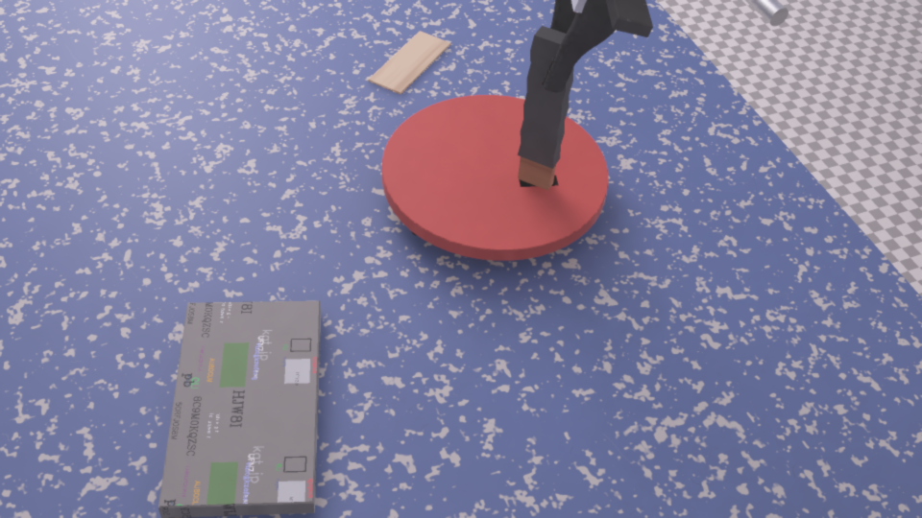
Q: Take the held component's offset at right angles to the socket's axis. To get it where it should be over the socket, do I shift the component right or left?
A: right
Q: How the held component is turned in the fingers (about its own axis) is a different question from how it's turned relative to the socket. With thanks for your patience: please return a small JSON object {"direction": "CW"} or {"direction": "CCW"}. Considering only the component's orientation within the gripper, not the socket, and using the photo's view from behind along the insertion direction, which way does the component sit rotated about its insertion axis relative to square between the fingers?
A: {"direction": "CW"}
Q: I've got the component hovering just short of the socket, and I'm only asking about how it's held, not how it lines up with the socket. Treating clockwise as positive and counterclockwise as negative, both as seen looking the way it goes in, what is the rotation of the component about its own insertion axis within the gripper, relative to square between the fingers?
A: 29.8°
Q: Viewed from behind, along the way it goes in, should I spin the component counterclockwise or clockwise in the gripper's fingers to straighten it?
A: counterclockwise
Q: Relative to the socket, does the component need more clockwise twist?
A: No.
